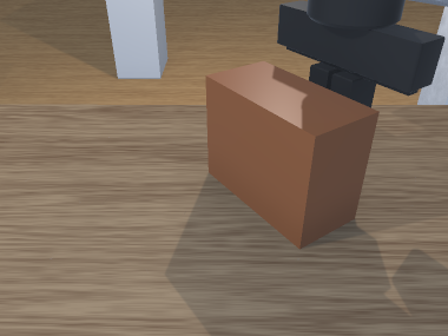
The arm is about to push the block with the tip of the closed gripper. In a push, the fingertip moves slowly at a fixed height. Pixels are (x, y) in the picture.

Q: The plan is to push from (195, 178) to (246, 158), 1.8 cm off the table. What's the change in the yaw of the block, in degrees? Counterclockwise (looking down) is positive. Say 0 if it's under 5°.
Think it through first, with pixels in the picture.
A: In the picture, it goes mostly right.
The center of mass is at (280, 147). Projected to the push's height, it's at (277, 177).
The push's line passes above the center of mass.
Pushing right, above the center of mass, turns it clockwise.
Answer: -28
